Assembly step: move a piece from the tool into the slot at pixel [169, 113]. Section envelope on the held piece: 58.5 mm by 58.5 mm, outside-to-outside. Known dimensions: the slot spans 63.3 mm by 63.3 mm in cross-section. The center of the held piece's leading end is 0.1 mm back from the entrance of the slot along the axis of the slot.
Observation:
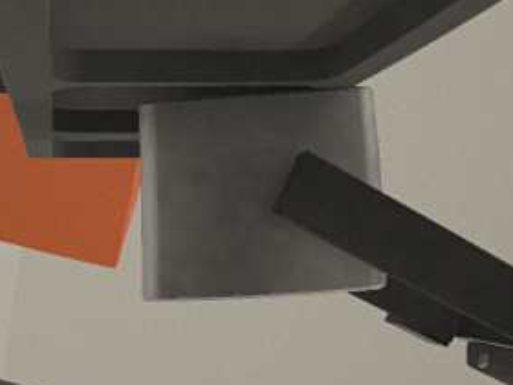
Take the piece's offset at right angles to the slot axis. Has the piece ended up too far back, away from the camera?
Yes

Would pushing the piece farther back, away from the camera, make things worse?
Yes

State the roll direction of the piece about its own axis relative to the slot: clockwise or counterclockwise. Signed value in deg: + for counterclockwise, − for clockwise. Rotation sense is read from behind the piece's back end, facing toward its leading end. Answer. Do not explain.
15.2

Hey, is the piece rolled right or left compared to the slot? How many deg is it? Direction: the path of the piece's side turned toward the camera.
15.2 degrees left

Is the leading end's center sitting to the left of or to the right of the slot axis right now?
right

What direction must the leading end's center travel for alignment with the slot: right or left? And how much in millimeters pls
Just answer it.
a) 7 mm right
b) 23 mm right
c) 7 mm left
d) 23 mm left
d

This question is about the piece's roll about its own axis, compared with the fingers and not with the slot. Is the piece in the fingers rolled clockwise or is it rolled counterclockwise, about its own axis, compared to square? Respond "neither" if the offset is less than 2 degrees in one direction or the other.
counterclockwise

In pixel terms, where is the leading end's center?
[252, 114]

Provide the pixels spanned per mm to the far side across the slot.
0.7

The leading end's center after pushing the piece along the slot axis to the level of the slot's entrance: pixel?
[252, 114]

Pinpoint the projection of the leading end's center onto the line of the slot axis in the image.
[169, 113]

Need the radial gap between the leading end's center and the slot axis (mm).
25
